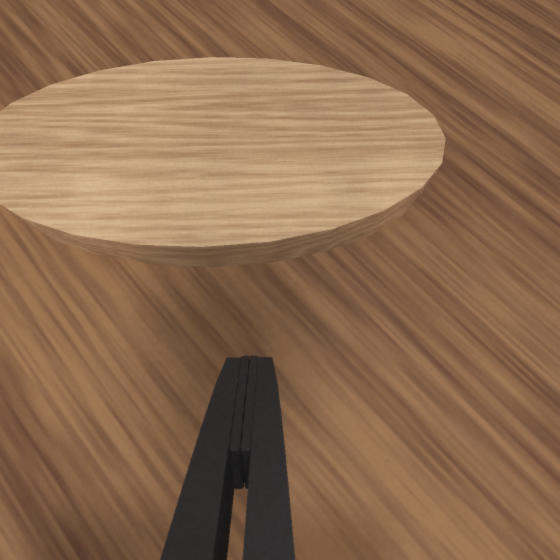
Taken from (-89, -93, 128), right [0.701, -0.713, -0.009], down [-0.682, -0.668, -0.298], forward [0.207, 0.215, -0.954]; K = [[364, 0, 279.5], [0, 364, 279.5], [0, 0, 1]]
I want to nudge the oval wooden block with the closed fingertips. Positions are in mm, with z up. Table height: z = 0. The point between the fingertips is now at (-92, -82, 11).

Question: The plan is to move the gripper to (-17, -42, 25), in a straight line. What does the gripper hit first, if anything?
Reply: The oval wooden block

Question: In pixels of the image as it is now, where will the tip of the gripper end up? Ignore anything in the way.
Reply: (323, 127)
